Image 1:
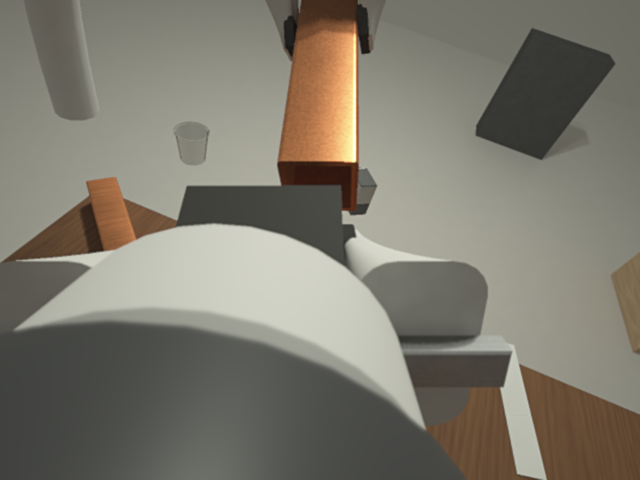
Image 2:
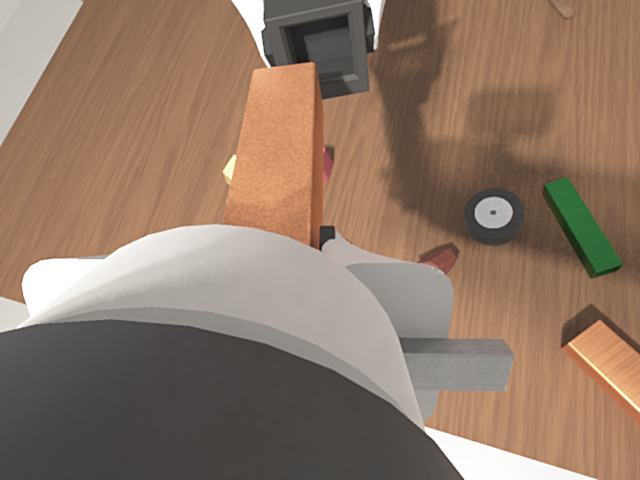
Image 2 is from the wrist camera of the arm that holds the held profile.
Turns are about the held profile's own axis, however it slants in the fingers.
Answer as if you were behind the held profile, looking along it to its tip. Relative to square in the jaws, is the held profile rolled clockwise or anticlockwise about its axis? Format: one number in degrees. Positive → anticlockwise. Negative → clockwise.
8
